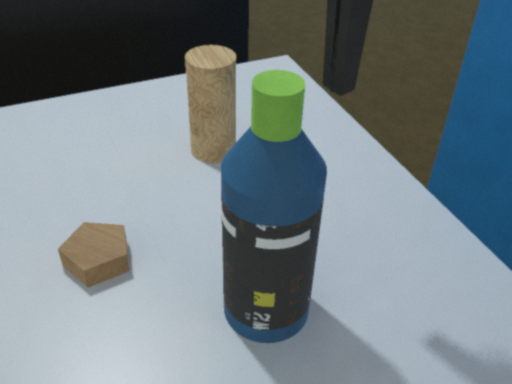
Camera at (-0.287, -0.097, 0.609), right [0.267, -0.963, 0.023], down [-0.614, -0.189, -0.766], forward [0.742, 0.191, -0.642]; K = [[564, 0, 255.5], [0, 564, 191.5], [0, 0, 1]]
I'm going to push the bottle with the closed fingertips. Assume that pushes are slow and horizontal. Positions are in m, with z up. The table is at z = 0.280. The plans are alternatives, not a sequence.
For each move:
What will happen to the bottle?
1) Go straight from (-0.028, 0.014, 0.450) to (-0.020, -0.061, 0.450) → It starts to tip over.
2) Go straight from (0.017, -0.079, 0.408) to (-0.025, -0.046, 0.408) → It starts to tip over.
